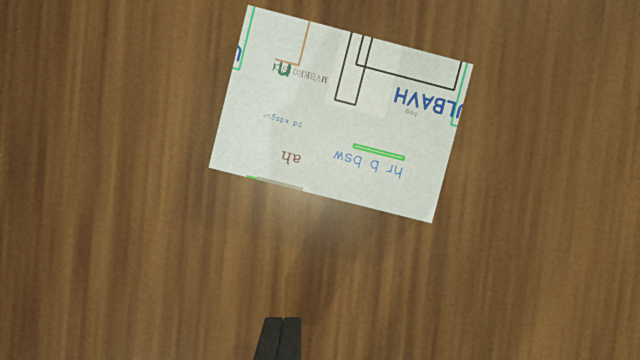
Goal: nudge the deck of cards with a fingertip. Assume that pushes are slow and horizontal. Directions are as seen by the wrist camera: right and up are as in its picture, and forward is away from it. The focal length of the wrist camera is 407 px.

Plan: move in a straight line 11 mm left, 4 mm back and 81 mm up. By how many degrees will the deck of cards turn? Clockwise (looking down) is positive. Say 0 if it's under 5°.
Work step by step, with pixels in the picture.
The push goes from (283, 342) to (253, 136).
In the picture, it goes mostly up.
The center of mass is at (339, 118).
The push's line passes left of the center of mass.
Pushing up, left of the center of mass, turns it clockwise.
Answer: 27
